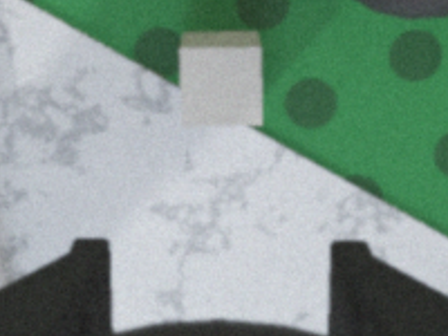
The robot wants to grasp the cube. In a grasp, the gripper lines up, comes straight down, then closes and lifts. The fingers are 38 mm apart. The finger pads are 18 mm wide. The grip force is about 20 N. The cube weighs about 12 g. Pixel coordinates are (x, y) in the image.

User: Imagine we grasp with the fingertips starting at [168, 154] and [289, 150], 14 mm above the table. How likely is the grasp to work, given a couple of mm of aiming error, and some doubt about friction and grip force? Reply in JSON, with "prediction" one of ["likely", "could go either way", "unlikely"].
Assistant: {"prediction": "unlikely"}
